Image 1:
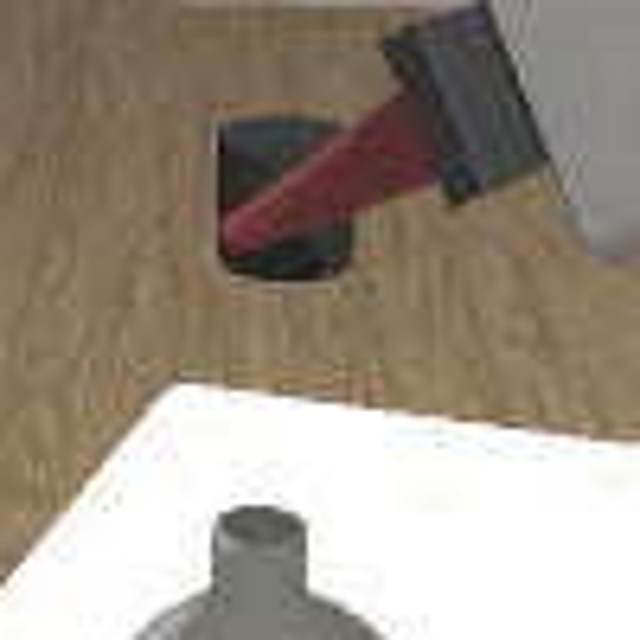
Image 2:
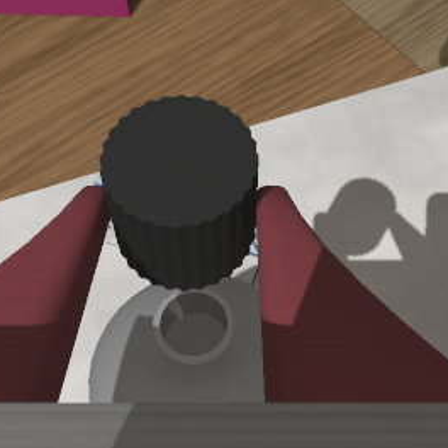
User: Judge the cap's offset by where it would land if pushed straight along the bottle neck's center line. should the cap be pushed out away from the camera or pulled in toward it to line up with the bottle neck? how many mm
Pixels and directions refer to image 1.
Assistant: pushed out away from the camera, 1.8 mm
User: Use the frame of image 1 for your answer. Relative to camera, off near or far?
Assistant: Near
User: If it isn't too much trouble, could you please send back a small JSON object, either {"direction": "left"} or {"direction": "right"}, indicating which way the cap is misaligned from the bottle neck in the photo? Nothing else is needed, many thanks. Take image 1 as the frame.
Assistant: {"direction": "right"}
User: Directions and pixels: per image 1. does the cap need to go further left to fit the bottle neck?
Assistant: yes
